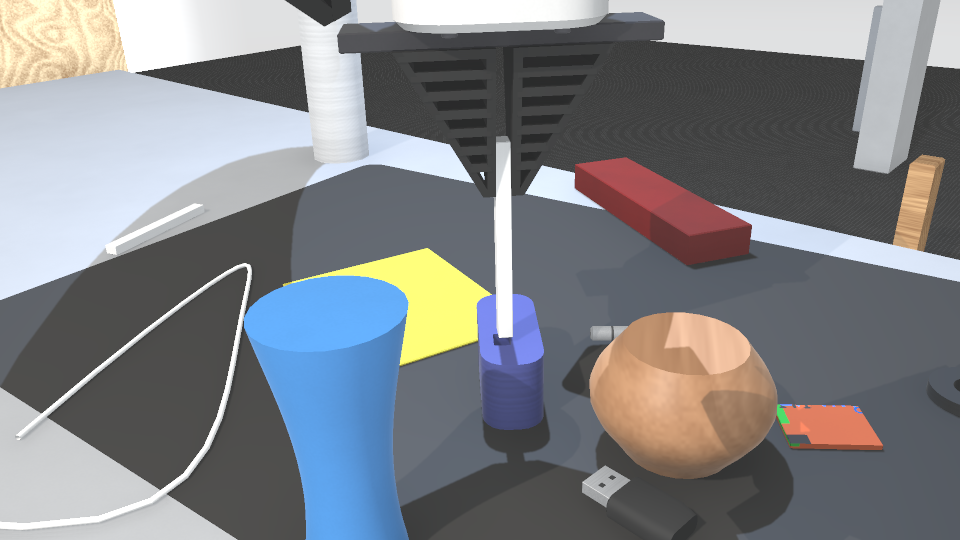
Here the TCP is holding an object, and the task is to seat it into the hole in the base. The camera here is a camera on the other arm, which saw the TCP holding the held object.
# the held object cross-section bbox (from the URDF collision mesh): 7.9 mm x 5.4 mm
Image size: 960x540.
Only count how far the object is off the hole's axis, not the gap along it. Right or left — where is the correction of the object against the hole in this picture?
Left
